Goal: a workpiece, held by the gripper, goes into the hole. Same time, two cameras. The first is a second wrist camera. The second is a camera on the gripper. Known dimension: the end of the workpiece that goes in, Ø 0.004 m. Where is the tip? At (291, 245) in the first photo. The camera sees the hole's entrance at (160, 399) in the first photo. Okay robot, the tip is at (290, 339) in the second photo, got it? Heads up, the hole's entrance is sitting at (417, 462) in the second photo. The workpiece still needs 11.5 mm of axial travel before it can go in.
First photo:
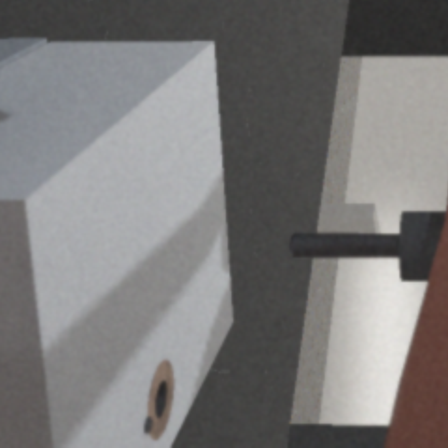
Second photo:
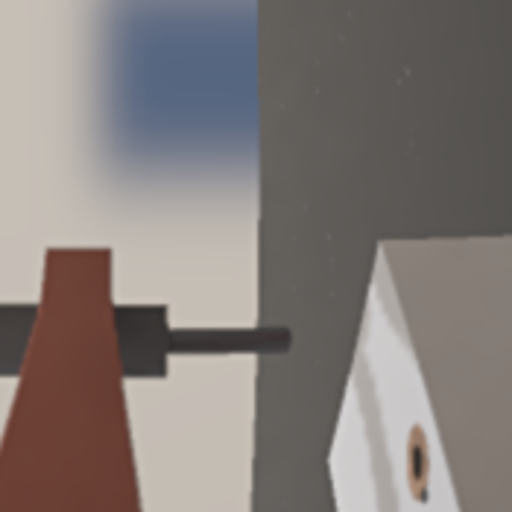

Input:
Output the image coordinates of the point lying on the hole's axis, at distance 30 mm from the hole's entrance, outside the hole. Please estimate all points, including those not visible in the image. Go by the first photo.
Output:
(386, 401)
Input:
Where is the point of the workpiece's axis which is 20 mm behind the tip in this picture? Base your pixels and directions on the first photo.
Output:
(414, 245)
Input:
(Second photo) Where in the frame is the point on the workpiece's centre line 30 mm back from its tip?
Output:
(83, 341)
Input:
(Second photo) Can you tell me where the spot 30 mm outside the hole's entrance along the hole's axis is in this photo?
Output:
(173, 472)
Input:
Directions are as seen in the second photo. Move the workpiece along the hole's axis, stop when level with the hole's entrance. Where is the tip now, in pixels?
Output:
(366, 337)
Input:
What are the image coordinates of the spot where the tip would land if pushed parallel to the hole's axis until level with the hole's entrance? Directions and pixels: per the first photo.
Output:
(221, 244)
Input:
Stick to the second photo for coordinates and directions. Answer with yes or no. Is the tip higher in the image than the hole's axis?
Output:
yes
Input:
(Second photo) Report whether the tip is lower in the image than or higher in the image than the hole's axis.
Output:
higher
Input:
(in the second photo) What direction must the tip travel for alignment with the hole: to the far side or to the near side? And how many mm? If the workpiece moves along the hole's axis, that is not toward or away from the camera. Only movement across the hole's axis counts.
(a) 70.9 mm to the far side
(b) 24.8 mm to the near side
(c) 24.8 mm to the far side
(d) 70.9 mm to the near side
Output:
b
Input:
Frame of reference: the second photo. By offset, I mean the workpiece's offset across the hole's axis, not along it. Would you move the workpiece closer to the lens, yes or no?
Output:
Yes
